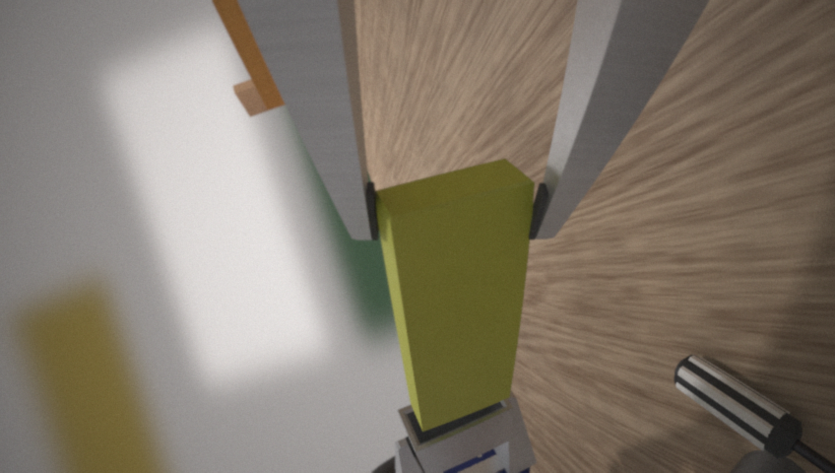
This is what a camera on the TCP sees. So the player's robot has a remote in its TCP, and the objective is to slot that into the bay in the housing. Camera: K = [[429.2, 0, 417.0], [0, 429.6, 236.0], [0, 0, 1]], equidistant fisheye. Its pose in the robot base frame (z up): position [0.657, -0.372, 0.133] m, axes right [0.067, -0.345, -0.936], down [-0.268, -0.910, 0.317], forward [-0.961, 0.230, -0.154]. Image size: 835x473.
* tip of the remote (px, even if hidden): (460, 401)
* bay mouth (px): (454, 409)
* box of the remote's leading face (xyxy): [412, 374, 507, 430]
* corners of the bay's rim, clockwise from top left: (406, 412), (486, 377), (503, 405), (419, 443)
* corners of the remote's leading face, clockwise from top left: (412, 404), (493, 374), (507, 397), (424, 430)
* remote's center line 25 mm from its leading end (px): (459, 372)
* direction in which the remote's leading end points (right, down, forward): [0.08, 0.79, 0.60]
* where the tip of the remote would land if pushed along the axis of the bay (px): (462, 414)
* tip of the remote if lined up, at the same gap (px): (452, 397)
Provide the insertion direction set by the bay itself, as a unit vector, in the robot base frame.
[-0.82, -0.57, -0.01]
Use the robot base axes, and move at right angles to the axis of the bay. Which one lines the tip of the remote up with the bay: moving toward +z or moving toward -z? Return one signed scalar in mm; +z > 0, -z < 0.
2.6
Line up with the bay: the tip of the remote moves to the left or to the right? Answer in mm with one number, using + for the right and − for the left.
-3.4
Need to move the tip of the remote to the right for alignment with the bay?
no
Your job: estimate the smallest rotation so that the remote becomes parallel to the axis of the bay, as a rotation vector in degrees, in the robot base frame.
[3, -4, -4]
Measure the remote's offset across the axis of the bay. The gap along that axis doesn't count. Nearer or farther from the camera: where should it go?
farther
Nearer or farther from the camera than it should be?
nearer
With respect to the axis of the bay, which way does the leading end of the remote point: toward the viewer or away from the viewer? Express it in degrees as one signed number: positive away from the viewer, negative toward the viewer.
-4.6
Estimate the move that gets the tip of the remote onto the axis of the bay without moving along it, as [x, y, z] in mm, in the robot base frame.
[-2.2, 3.1, 2.6]
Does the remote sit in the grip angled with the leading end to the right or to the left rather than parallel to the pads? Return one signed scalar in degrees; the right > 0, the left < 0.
4.7
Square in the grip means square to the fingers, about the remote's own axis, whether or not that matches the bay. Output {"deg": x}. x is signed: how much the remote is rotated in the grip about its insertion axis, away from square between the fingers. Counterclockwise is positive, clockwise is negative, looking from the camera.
{"deg": 20.0}
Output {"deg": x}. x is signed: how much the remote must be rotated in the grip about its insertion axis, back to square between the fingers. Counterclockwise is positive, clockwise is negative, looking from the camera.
{"deg": -20.0}
